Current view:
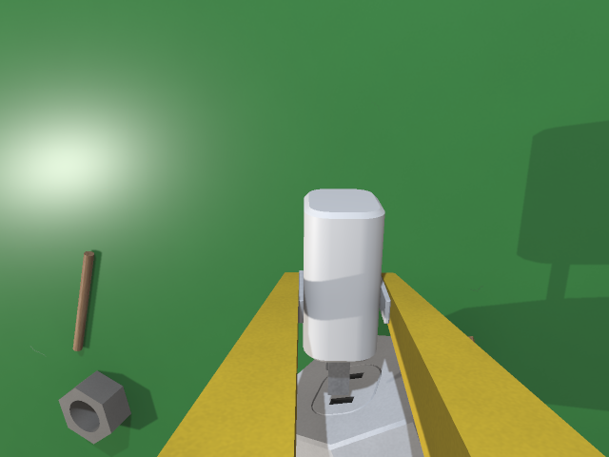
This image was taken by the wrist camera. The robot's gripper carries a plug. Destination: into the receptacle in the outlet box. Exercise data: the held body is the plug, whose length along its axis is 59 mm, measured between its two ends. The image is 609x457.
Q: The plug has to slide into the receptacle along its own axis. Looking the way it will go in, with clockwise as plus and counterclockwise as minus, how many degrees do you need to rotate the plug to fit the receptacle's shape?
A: +20°
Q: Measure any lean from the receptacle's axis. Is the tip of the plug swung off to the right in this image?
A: No.
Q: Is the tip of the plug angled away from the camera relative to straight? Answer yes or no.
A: yes
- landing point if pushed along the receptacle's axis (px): (340, 392)
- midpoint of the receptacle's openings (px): (346, 388)
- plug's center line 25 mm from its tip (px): (339, 310)
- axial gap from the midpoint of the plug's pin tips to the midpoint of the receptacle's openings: 3.9 mm
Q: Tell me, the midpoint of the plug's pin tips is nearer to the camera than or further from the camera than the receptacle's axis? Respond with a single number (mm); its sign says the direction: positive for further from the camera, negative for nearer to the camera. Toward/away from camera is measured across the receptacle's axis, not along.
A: -1.0
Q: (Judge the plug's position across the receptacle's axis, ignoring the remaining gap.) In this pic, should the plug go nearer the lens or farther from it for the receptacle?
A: Farther
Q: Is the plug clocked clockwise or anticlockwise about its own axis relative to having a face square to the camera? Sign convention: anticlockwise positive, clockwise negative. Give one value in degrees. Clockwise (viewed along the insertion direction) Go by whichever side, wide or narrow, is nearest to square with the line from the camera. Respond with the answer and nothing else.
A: 5
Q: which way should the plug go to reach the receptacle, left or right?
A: right
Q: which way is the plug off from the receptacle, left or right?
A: left
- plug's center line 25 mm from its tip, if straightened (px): (309, 310)
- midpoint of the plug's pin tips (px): (336, 381)
